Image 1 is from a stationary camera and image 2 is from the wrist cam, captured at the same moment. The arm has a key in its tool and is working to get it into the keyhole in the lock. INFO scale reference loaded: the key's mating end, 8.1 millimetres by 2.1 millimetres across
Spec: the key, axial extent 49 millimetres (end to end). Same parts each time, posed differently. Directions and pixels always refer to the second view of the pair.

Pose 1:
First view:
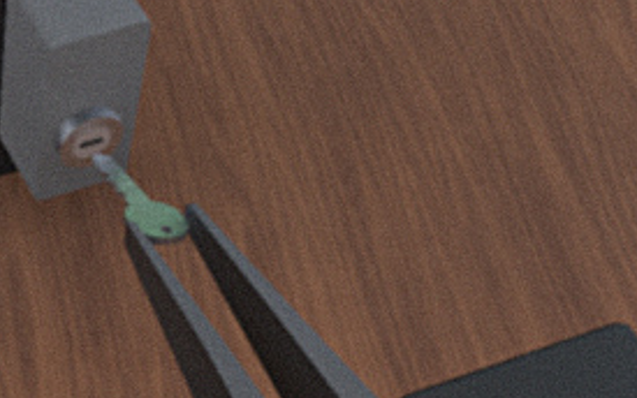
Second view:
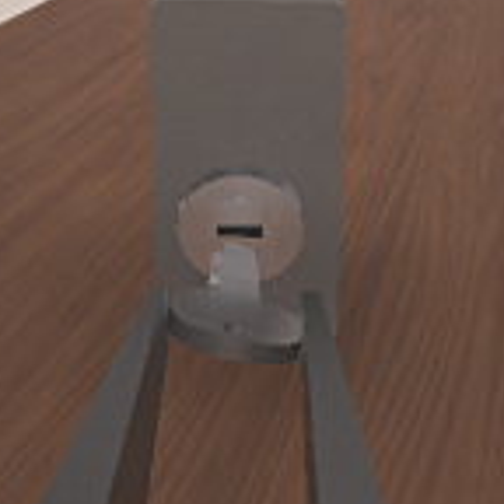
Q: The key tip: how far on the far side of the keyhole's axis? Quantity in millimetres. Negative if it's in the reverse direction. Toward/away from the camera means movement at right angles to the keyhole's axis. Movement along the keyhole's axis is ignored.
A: 0.2
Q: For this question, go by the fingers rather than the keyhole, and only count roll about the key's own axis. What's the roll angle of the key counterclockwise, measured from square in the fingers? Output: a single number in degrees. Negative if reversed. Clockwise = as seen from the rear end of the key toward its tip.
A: -13

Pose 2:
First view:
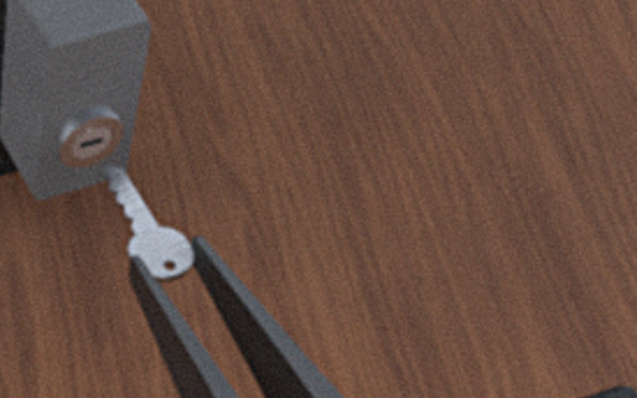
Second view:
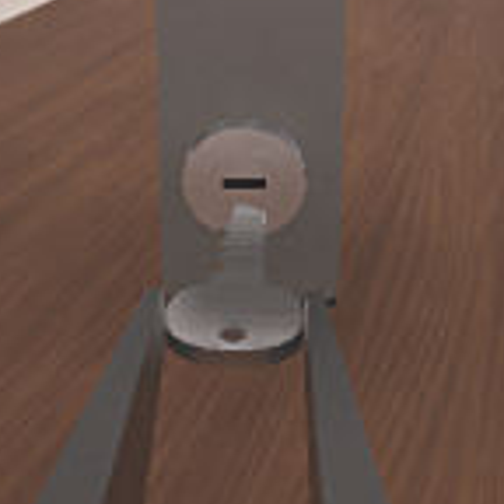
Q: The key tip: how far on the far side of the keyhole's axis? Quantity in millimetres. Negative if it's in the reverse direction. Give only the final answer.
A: 0.0
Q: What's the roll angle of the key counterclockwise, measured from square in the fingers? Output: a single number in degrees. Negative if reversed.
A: 0

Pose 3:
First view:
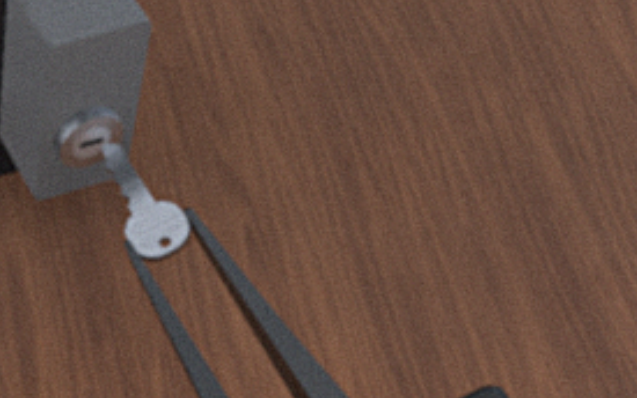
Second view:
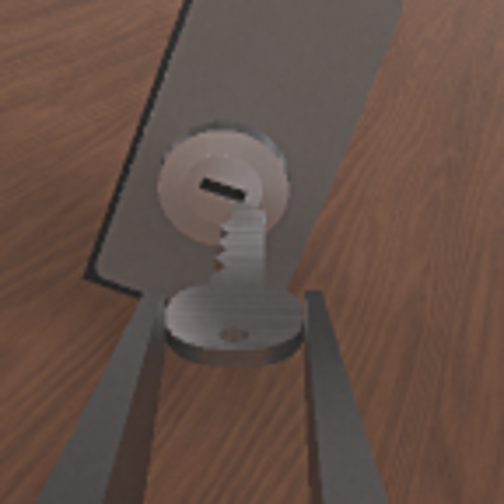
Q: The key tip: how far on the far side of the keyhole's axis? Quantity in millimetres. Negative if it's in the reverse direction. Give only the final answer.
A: 3.0
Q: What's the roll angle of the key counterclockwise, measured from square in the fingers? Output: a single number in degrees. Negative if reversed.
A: 0

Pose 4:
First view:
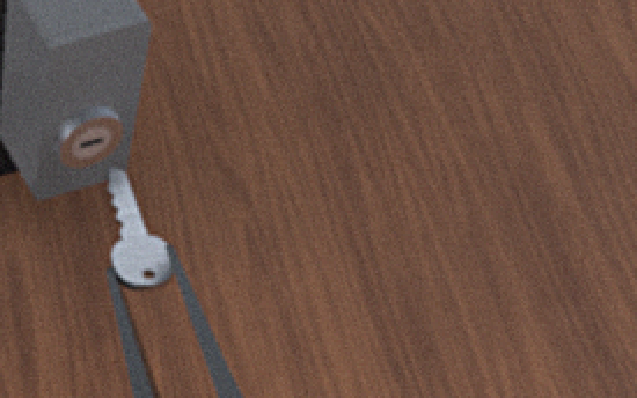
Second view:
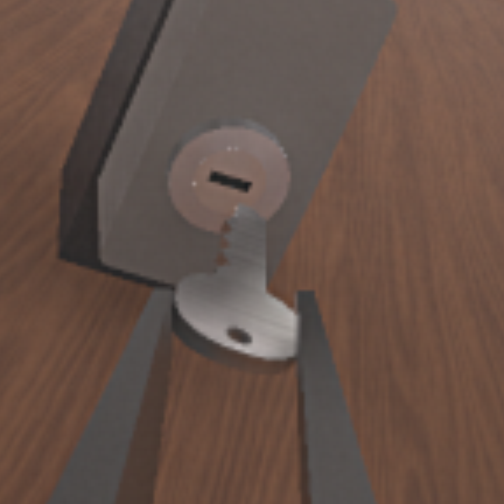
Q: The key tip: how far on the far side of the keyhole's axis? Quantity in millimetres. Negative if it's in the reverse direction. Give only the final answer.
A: -1.1
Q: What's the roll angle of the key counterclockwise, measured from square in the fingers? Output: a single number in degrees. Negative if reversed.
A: -23

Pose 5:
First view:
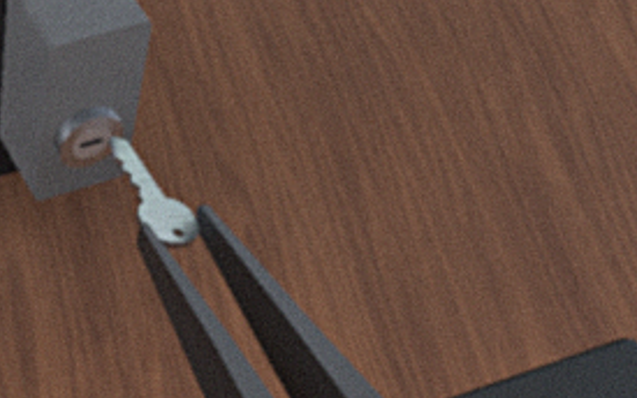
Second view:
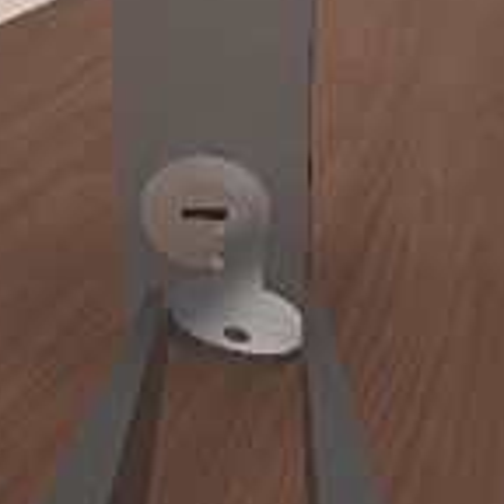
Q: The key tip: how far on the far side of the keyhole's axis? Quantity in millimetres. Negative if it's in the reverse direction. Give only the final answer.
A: -2.6
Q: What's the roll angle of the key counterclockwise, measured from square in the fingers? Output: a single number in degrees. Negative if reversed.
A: -15

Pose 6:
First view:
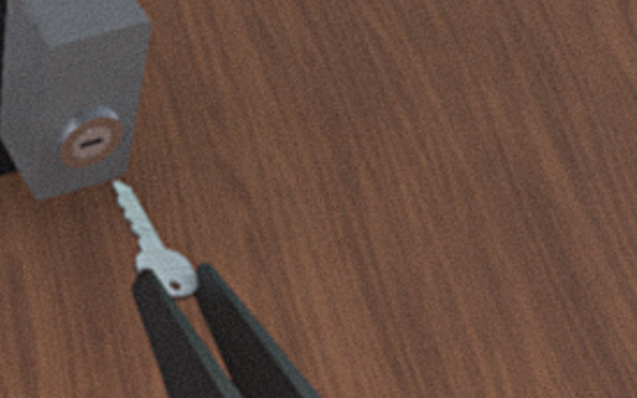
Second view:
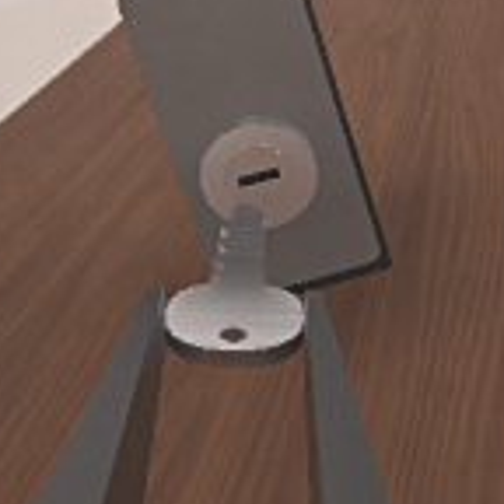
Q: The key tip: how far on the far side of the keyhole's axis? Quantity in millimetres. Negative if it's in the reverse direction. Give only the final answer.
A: -3.1
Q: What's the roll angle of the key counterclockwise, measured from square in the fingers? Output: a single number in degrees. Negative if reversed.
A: 0
